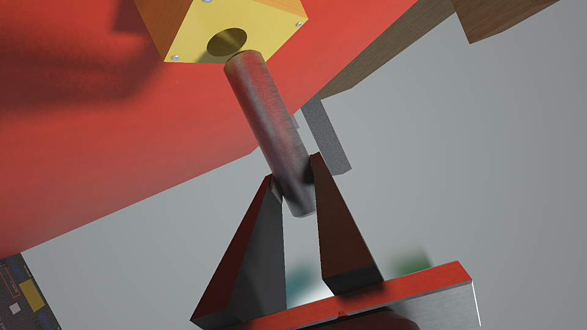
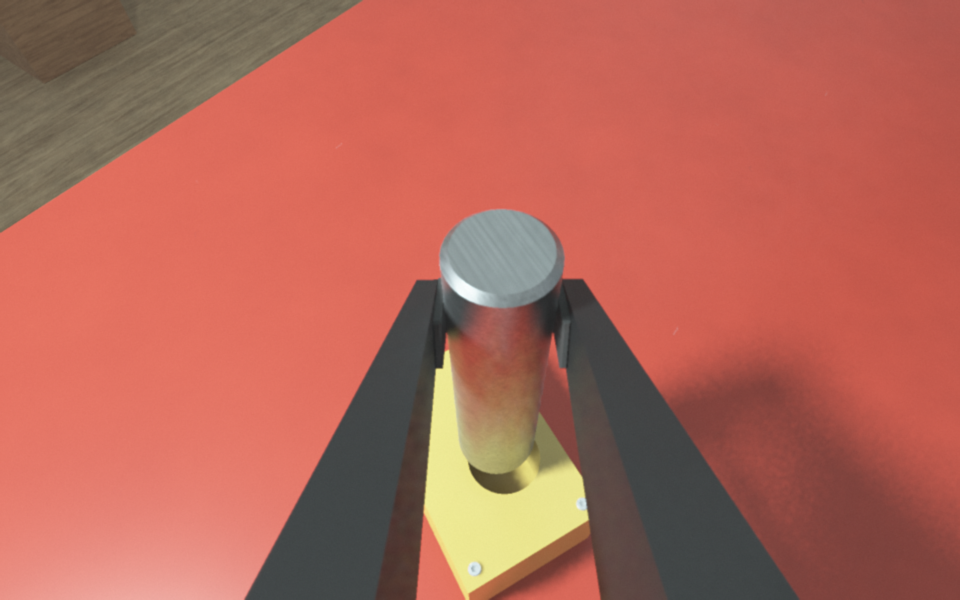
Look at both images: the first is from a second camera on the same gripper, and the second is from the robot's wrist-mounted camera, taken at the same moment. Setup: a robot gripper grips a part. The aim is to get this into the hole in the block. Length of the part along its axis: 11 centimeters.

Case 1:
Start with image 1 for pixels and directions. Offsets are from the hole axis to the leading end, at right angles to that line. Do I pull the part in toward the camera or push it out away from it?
Pull it in toward the camera, 2 mm.
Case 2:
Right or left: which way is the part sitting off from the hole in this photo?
right
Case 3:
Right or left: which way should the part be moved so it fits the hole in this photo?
left
